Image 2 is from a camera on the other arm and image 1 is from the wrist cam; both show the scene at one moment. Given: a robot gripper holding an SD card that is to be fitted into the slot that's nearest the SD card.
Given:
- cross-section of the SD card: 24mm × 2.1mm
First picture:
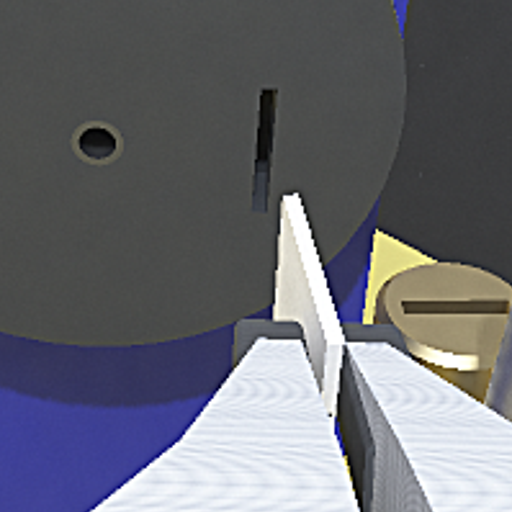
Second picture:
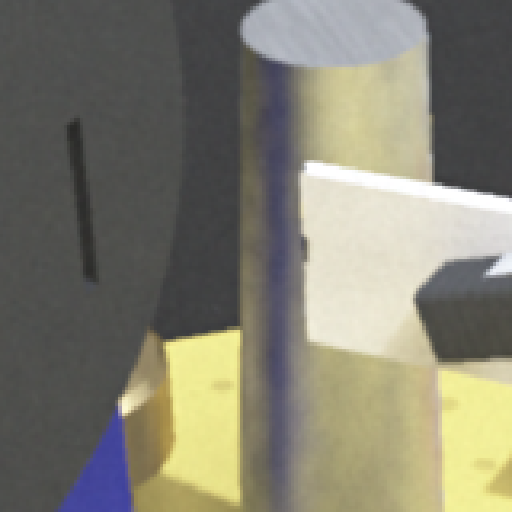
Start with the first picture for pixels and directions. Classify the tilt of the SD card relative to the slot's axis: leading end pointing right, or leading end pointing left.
left
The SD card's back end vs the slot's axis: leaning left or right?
right
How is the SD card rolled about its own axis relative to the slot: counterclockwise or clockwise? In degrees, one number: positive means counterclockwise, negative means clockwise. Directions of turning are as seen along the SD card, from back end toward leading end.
1
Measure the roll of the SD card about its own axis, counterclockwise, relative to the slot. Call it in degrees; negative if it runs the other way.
1
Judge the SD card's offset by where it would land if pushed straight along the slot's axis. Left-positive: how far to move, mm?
2.8 mm
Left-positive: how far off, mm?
-2.8 mm
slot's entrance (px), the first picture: (263, 152)
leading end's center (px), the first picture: (284, 261)
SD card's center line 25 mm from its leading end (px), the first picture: (317, 379)
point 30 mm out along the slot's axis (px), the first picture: (265, 262)
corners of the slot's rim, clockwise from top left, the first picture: (260, 88), (277, 89), (266, 213), (251, 212)
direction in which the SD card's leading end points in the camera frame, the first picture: [-0.15, -0.49, 0.86]
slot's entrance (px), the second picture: (83, 207)
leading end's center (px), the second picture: (306, 254)
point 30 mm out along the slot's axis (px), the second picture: (281, 272)
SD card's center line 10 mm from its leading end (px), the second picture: (383, 270)
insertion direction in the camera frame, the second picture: [-0.86, -0.30, 0.41]
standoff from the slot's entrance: 31.8 mm
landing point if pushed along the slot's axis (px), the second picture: (94, 187)
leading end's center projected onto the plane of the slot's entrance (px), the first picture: (280, 145)
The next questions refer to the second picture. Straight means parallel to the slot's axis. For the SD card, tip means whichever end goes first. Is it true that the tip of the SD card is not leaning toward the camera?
No
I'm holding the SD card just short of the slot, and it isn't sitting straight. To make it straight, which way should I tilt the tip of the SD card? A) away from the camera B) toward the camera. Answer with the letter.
A
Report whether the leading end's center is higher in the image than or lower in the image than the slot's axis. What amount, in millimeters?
higher, 2.9 mm
